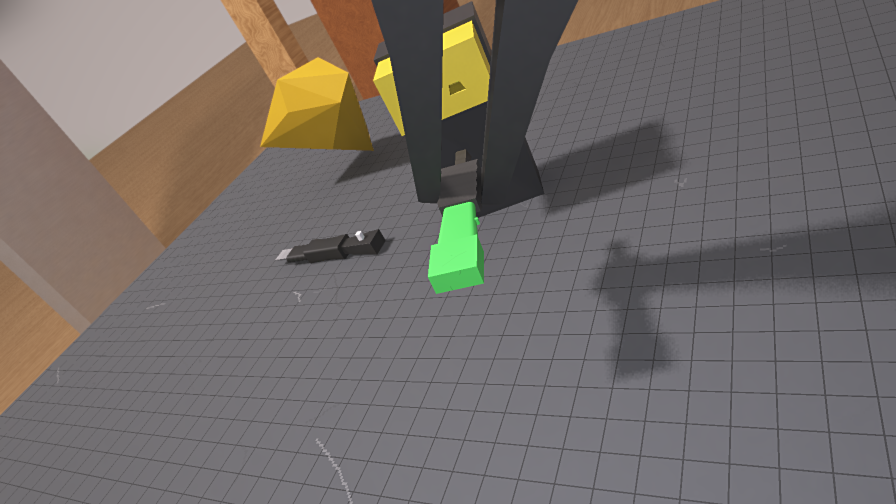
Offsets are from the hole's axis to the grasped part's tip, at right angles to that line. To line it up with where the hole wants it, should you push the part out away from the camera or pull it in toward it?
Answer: Pull in

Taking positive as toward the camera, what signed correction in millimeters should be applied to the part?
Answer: +9 mm

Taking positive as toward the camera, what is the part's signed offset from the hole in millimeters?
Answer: -9 mm

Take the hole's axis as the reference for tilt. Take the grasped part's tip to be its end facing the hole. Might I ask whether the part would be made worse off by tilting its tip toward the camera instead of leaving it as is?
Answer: Yes

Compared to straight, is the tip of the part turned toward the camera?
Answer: Yes

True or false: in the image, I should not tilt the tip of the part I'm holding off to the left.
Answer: False

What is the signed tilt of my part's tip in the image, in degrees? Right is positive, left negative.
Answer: 2.7°

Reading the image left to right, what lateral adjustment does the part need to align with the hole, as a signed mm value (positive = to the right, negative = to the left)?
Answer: -1 mm

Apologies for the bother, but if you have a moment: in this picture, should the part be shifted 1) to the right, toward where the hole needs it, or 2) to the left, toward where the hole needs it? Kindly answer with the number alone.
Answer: 2

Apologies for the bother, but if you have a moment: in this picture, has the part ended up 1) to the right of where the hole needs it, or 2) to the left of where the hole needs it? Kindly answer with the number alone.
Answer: 1
